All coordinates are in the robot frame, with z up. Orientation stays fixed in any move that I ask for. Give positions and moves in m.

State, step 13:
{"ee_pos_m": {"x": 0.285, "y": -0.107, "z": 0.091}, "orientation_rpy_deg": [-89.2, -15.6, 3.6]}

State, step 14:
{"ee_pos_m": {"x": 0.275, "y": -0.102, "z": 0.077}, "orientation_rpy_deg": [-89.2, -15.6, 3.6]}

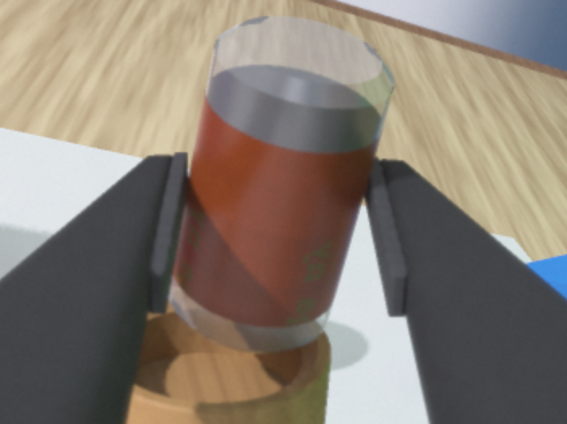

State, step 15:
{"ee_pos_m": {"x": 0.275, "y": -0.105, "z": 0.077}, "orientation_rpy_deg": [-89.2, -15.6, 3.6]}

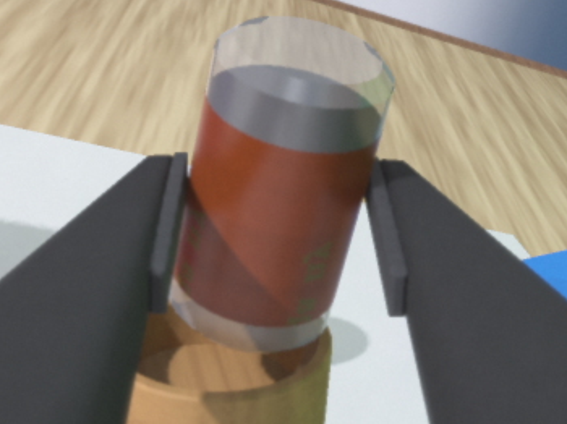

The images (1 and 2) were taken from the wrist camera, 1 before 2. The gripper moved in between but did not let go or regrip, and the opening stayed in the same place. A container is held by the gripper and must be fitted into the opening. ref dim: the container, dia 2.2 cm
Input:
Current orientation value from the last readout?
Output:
[-89.2, -15.6, 3.6]

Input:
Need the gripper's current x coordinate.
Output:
0.275 m

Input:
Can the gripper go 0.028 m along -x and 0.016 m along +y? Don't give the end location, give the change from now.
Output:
{"x": -0.028, "y": 0.016, "z": 0.000}

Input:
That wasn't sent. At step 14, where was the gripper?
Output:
{"x": 0.275, "y": -0.102, "z": 0.077}
